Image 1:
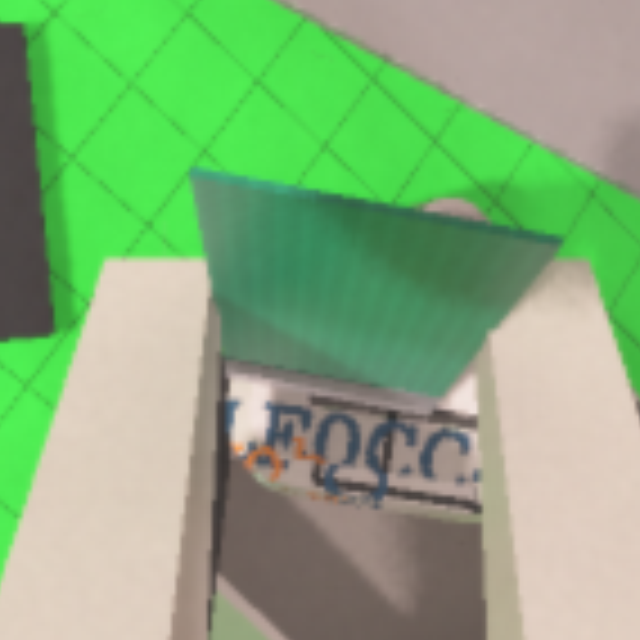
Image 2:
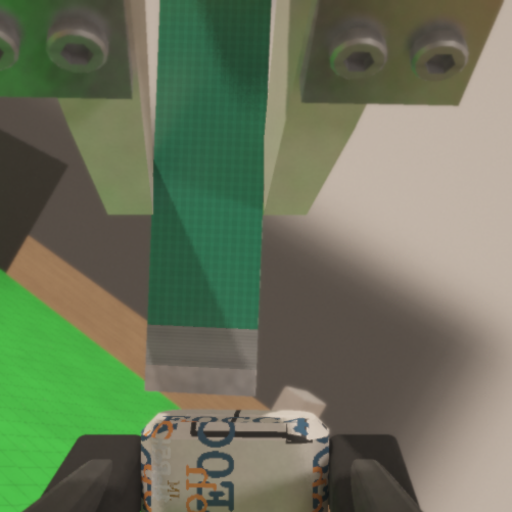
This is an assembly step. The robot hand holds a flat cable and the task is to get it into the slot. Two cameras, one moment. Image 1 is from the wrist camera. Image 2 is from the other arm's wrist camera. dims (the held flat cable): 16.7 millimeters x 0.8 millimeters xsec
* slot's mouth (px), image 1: [410, 411]
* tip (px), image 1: [328, 392]
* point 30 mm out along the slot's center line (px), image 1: [432, 356]
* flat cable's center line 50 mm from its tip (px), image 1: [363, 256]
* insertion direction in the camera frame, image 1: [-0.01, 0.20, 0.98]
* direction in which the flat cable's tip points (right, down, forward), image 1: [-0.05, 0.20, 0.98]
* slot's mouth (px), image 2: [245, 415]
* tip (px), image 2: [199, 393]
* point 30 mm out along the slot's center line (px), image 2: [246, 214]
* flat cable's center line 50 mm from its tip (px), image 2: [213, 58]
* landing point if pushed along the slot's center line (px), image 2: [199, 414]
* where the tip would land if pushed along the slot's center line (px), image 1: [329, 397]
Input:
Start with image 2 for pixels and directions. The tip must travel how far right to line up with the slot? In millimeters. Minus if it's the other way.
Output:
+7
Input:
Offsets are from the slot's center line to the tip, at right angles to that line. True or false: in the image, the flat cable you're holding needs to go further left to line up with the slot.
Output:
False
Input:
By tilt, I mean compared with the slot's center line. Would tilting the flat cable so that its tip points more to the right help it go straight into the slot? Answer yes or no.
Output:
yes
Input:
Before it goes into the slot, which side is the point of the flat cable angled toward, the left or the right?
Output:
It's angled toward the left.
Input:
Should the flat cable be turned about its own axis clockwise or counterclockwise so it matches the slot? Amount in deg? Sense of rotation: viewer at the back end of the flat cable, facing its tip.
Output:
counterclockwise, 1.7°
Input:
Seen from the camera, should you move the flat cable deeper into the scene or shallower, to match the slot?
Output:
Shallower
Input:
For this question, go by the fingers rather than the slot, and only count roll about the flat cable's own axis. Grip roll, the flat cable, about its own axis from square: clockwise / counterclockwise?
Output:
clockwise
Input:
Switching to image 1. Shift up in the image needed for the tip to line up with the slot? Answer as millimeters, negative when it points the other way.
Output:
-1
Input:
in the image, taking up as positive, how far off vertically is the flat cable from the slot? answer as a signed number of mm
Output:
+1 mm
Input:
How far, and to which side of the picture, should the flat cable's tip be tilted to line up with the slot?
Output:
2.2° to the right
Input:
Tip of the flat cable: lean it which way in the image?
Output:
Right
